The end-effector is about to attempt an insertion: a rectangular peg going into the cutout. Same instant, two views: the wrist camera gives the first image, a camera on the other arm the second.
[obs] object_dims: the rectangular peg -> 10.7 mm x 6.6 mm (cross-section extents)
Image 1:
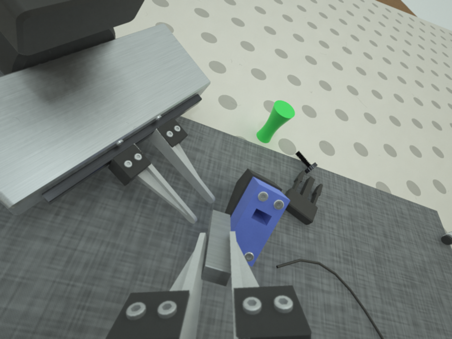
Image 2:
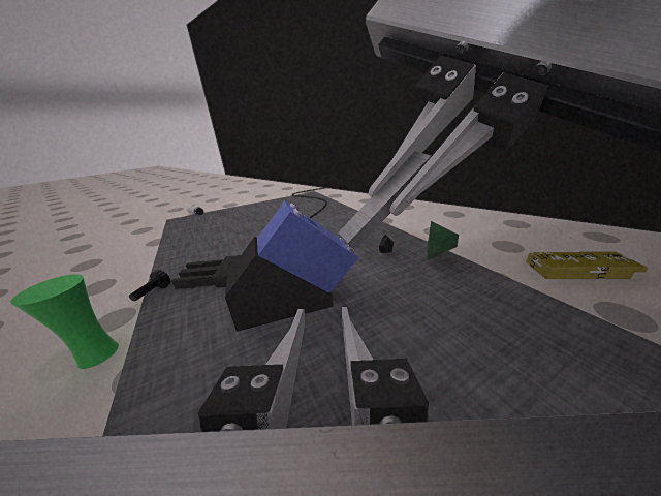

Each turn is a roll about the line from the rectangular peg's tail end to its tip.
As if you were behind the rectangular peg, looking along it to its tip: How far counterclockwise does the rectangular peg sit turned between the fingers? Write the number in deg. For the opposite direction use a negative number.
-21
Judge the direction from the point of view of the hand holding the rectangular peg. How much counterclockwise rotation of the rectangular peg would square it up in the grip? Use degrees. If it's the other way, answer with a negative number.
21
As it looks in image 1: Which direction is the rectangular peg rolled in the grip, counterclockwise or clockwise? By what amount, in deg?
Clockwise, 21 degrees
